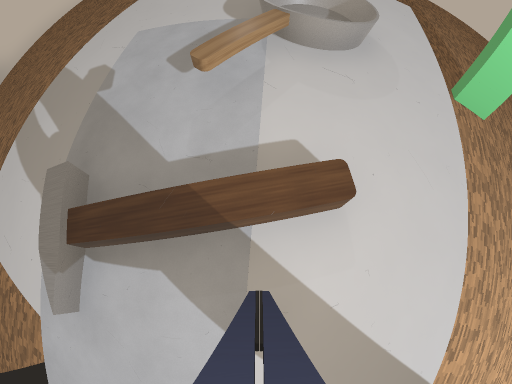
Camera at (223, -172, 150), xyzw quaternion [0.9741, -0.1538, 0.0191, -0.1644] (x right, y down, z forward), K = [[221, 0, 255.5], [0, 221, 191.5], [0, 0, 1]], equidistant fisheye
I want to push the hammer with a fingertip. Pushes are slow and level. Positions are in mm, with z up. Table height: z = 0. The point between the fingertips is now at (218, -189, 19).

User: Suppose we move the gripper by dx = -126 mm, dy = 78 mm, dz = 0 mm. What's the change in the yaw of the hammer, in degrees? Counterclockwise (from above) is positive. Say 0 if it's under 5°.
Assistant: 15

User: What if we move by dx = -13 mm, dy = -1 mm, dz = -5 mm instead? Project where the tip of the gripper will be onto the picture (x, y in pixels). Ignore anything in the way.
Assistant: (239, 301)

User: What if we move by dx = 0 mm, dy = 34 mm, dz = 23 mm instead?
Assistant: (237, 235)

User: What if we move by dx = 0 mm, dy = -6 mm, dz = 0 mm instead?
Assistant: (262, 304)
